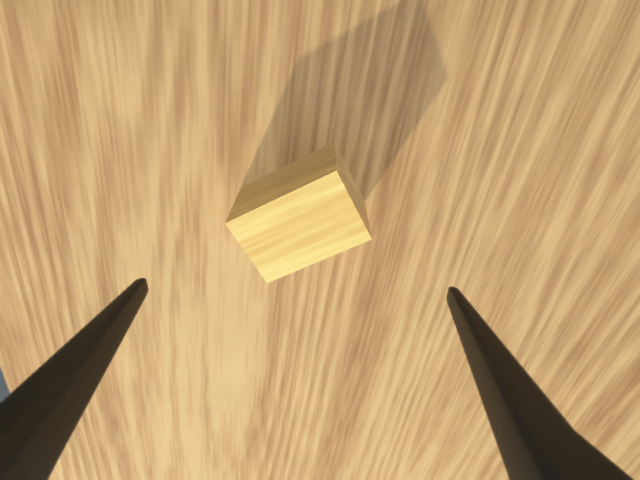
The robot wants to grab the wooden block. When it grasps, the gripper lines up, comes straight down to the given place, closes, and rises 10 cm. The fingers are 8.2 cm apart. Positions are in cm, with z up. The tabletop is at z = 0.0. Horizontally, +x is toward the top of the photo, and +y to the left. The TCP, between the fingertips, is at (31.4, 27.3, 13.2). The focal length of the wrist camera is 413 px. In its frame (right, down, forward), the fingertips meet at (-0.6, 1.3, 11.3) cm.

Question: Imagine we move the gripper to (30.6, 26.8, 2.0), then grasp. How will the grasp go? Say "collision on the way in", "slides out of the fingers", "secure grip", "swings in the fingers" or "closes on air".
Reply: slides out of the fingers

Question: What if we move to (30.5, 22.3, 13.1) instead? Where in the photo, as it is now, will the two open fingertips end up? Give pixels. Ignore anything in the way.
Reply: (328, 309) and (615, 317)

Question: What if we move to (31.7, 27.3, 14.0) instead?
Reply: (132, 293) and (457, 302)
